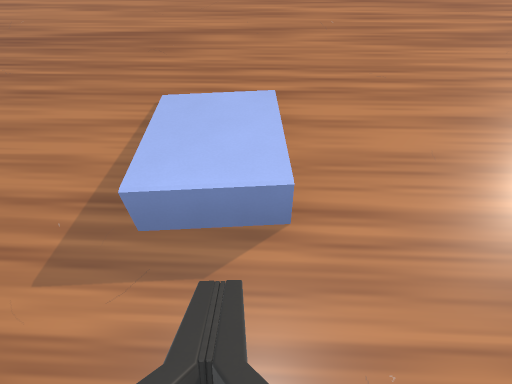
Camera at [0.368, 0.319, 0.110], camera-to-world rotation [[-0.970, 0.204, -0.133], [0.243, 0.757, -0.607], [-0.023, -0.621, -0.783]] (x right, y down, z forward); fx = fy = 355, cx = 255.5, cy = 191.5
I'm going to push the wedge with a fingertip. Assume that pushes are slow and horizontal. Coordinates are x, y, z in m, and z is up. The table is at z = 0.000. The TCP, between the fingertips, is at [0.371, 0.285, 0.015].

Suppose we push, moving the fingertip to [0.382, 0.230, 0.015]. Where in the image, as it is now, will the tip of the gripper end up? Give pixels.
[161, 176]

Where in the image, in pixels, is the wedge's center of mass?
[214, 156]

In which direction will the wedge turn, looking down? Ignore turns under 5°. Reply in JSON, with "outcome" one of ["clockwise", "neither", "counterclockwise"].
{"outcome": "clockwise"}

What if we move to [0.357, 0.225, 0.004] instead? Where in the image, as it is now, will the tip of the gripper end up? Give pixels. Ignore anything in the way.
[230, 173]

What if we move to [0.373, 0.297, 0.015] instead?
[221, 368]
